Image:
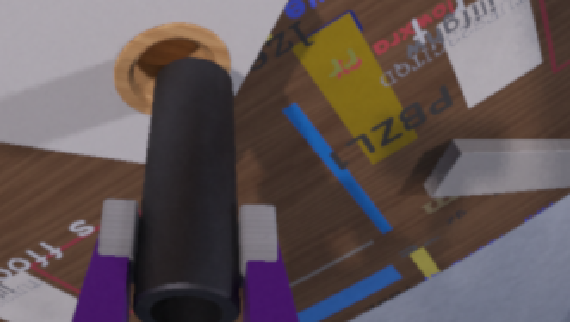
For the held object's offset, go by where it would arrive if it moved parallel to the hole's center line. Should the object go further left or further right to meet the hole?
left
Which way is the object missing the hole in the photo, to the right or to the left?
It's missing it to the right.
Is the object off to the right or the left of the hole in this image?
The right
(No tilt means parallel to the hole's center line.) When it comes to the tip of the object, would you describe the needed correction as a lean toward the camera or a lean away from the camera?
Toward
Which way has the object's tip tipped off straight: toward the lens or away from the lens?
Away from the lens, by 2°.
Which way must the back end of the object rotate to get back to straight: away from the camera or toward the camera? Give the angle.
Away from the camera, 2°
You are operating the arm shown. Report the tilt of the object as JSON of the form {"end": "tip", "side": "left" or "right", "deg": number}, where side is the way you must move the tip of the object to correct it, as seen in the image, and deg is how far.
{"end": "tip", "side": "left", "deg": 12}
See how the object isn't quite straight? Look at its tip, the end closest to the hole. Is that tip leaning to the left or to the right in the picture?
Right
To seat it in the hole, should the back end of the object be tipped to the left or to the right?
right
